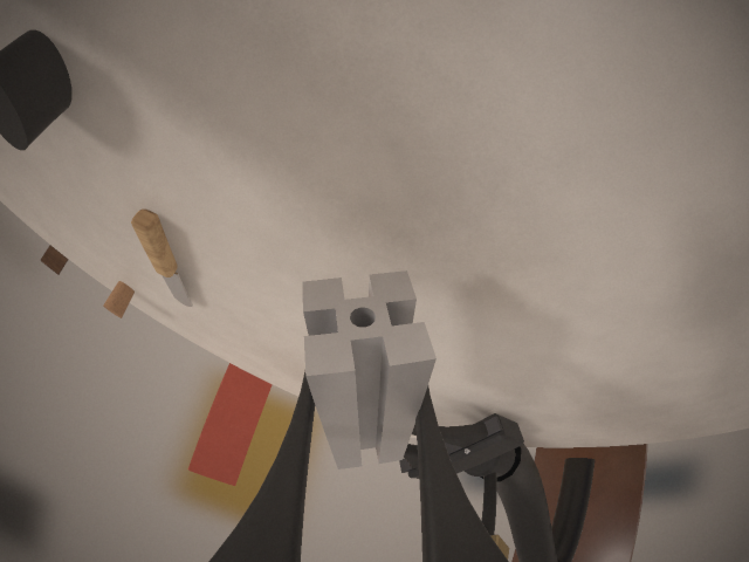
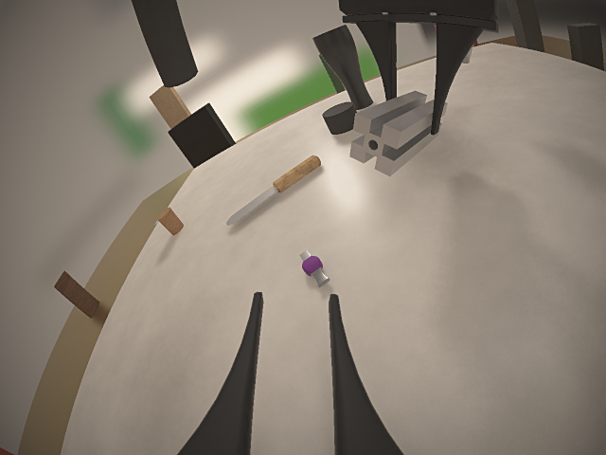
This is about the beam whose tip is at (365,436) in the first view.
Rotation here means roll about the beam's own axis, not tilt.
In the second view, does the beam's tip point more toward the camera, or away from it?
Toward
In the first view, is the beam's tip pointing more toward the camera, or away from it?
Away
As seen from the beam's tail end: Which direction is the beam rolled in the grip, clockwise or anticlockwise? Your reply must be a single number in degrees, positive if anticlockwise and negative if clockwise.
10
